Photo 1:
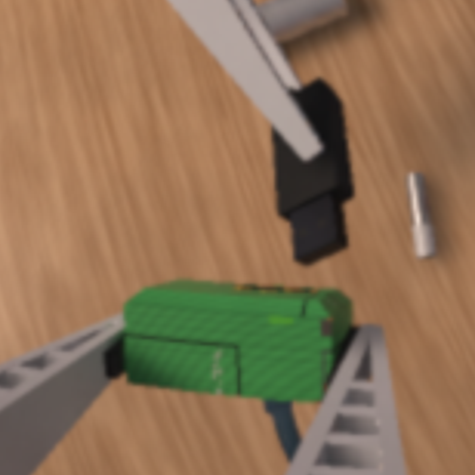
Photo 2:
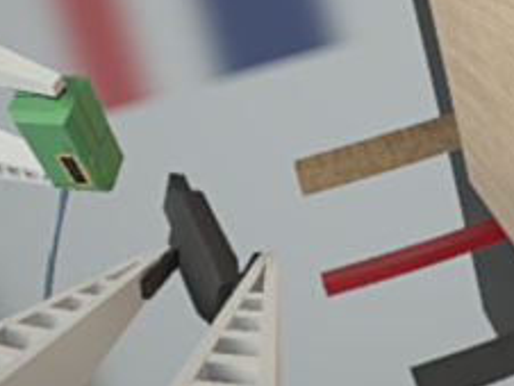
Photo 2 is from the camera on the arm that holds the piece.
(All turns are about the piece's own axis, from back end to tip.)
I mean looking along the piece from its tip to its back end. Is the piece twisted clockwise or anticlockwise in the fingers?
Anticlockwise
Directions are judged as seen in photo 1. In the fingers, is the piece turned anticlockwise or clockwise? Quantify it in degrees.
Anticlockwise, 22°
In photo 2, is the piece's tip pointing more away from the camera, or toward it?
Away
